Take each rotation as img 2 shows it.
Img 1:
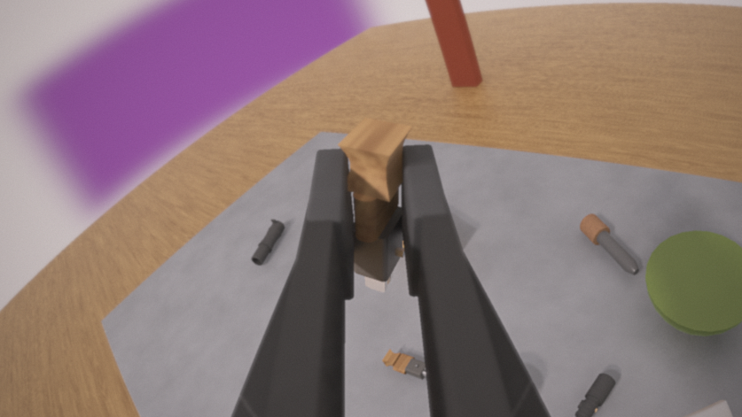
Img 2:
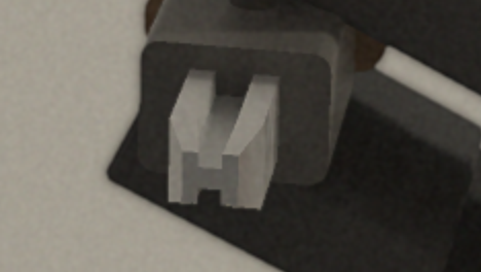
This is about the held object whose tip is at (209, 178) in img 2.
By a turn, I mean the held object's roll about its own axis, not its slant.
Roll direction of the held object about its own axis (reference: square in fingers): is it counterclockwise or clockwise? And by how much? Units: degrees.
25.4 deg counterclockwise
